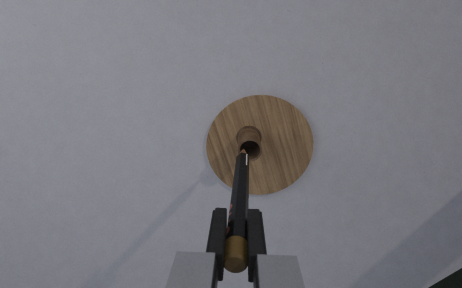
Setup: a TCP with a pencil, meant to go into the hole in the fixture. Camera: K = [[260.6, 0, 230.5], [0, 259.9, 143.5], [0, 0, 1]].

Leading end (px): [243, 149]
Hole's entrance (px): [249, 150]
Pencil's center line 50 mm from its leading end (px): [241, 176]
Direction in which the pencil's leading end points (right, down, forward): [0.07, -0.36, 0.93]
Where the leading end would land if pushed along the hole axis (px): [243, 148]
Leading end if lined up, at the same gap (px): [249, 151]

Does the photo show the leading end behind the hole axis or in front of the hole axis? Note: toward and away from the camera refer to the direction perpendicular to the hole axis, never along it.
In front

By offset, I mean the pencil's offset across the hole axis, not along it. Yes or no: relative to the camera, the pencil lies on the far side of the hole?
No

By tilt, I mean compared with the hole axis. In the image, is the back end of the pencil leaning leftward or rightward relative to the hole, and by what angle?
Leftward, 2°

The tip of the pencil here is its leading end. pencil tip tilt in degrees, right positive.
2

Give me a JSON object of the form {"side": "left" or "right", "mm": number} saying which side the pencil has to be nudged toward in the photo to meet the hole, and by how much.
{"side": "right", "mm": 5.5}

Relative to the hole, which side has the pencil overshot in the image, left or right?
Left
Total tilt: 2 deg
